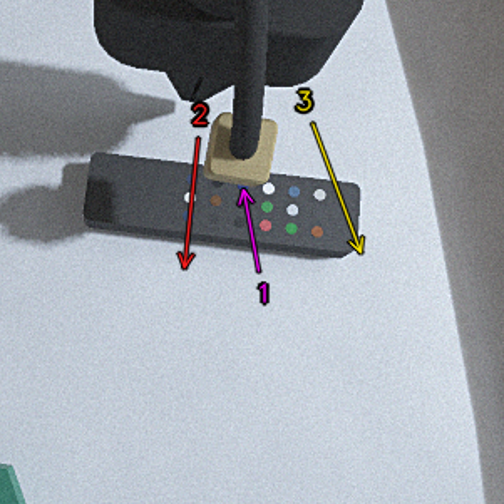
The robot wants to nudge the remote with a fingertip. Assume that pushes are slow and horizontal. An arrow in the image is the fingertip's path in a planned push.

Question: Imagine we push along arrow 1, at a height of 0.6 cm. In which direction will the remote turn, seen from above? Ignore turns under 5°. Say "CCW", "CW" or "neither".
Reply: CCW
